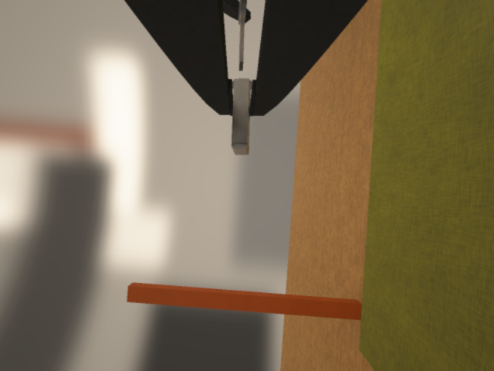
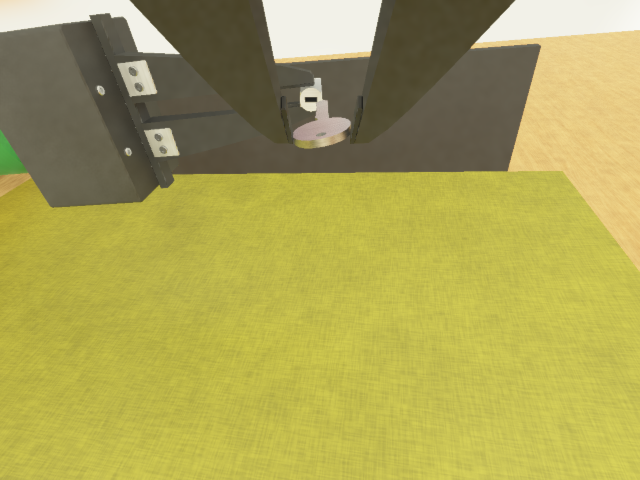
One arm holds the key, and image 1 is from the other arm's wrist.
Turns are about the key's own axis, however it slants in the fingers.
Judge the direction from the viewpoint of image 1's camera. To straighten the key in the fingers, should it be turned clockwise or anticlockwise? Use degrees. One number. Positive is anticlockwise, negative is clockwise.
11
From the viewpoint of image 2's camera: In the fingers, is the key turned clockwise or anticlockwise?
Anticlockwise
